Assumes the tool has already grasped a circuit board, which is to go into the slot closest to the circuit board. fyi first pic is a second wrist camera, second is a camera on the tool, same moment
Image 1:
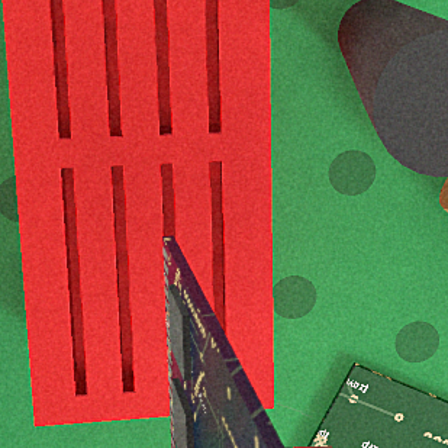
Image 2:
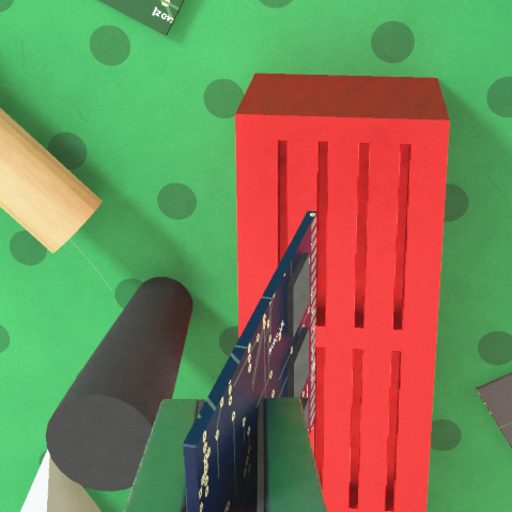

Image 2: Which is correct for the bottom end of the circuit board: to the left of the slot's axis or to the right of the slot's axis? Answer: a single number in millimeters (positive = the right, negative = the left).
0.0

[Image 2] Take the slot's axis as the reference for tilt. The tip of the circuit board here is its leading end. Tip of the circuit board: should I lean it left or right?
Left.

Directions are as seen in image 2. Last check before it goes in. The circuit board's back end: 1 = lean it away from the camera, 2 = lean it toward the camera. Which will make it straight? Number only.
2
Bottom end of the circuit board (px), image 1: x=173, y=372
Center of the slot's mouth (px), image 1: x=171, y=279
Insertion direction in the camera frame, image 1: [-0.14, -0.25, 0.96]
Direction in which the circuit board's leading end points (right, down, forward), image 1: [-0.30, -0.21, 0.93]
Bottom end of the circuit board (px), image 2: x=311, y=319
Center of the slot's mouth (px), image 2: x=321, y=237
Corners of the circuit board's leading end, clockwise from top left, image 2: x=307, y=211, x=316, y=212, x=315, y=418, x=306, y=417
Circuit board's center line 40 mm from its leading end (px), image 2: x=247, y=475
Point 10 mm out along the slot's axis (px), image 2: x=319, y=258
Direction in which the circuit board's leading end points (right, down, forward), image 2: [0.25, -0.32, 0.91]
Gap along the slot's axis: 33.7 mm
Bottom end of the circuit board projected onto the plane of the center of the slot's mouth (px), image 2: x=321, y=237
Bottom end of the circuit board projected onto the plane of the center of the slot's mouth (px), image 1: x=171, y=279

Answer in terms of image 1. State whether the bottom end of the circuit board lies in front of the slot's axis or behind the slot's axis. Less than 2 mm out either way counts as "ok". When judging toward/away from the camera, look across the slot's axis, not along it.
ok
